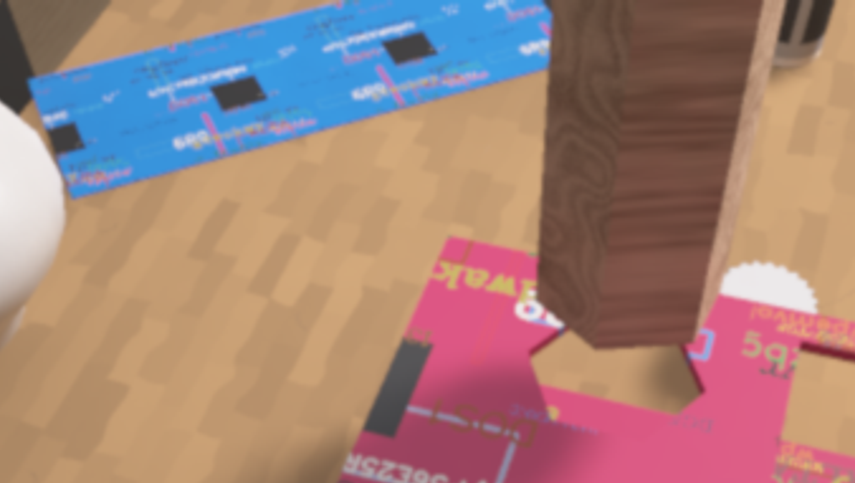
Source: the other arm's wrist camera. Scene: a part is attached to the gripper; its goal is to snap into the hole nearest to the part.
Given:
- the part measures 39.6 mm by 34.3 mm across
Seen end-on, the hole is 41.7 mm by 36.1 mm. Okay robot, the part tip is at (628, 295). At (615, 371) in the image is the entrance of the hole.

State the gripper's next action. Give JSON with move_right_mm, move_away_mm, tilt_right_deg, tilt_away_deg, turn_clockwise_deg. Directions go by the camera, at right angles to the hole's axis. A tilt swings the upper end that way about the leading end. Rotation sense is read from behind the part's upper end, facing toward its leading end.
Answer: {"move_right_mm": 0.4, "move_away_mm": -0.2, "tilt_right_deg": 2, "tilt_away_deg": -8, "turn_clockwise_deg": 22}
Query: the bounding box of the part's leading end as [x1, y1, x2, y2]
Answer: [539, 244, 718, 350]
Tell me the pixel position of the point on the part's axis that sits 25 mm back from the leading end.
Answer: (643, 184)
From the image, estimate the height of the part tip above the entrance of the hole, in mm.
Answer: 23
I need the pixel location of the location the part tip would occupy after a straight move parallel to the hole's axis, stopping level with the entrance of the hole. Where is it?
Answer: (614, 370)
